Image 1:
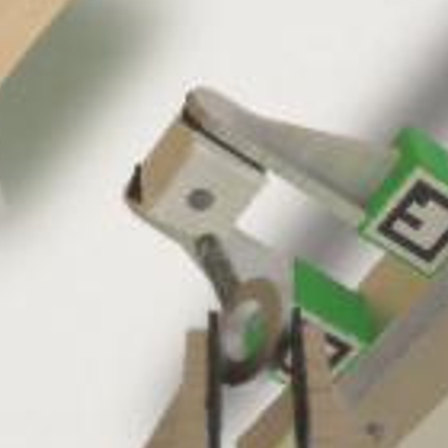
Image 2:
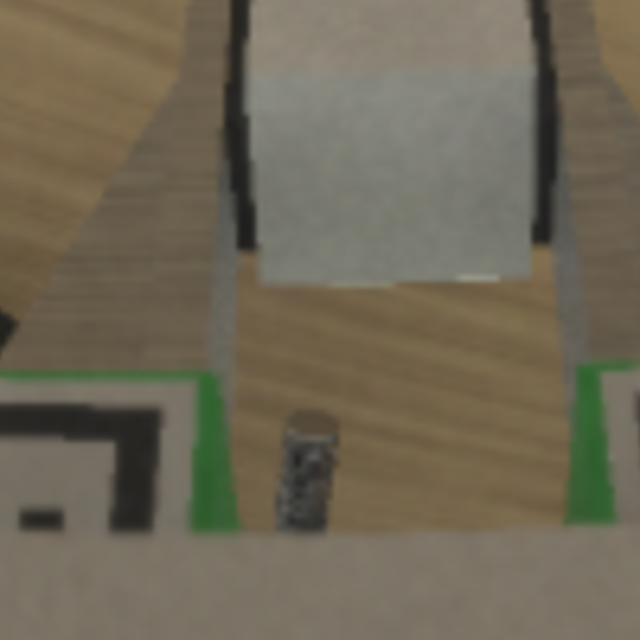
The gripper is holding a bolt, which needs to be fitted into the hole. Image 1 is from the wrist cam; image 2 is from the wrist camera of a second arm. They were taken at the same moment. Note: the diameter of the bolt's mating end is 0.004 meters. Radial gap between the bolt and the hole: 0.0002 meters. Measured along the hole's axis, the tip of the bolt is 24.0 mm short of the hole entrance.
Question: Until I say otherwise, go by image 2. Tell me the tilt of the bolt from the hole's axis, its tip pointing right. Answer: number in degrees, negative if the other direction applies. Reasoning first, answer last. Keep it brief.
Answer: Tip at (312, 423)
10 mm back along its center line: (300, 530)
If it were straight, that would be at (318, 516)
The difference has a component of 17.9 px left
At about 13.68 px/mm, that's 17.9 / 13.68 = 1.3 mm
Its rear end leans asin(1.3 / 10) = 7° that way, so its tip points right
=> 7
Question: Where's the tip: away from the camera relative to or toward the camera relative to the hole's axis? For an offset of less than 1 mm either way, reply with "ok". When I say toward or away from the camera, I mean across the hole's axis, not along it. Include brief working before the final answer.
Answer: Image 2: tip at (312, 423), hole at (402, 207)
Image 1: tip at (206, 243), hole at (200, 200)
Let g be the gap along the axis, d the offset away from image 2's camera, and s the offset to the right in image 2
s ≈ -6.5 mm
In image 2 it looks 15.5 mm out along the axis: 0.78 g - 0.63 d - 0.02 s = 15.5
In image 1 it looks 0.2 mm across the axis (right is positive): -0.76 d - 0.65 s = 0.2
Solving: g = 24.0 mm, d = 5.3 mm
=> away
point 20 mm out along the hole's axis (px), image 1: (208, 273)
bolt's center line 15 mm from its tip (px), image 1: (238, 307)
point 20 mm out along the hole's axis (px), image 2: (407, 432)
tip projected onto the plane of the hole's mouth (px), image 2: (296, 160)
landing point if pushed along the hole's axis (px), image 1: (196, 156)
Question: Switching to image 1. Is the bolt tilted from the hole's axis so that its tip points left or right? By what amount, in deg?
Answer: 12 degrees left
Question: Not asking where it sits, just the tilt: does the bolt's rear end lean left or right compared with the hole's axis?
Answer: right
